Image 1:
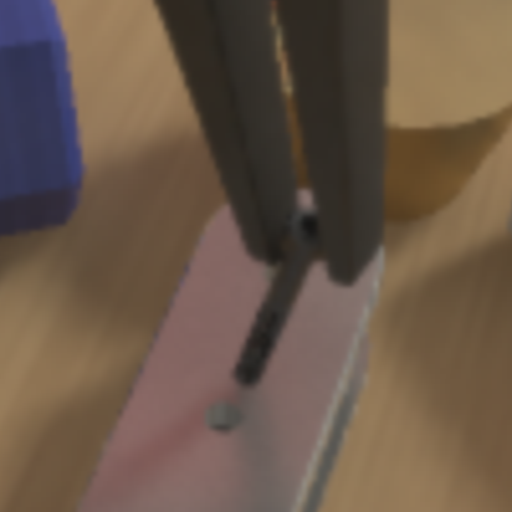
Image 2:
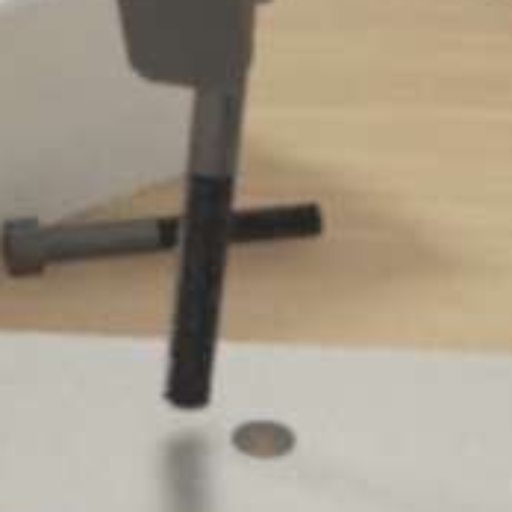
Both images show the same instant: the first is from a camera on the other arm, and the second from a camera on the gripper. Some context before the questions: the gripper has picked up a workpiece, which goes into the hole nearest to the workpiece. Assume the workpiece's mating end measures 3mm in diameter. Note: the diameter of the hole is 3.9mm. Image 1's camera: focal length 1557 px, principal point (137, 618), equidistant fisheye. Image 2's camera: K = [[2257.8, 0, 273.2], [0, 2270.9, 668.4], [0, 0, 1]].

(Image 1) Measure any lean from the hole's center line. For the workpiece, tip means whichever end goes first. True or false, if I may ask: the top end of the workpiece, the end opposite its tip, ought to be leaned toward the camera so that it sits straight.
False
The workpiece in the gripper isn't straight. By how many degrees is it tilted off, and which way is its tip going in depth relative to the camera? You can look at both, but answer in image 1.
7°, tip away from the camera
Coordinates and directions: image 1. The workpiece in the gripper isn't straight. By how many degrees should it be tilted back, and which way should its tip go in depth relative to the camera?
7°, tip toward the camera
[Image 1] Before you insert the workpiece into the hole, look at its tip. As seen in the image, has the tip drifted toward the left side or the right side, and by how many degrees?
The left side, 11 degrees
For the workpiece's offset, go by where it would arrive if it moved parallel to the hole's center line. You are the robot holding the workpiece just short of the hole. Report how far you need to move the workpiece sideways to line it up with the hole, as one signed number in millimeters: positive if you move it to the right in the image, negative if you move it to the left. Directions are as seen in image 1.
-2.2 mm
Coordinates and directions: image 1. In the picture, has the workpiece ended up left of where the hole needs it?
No
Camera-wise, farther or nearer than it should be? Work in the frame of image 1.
Farther
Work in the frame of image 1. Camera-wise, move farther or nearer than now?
Nearer
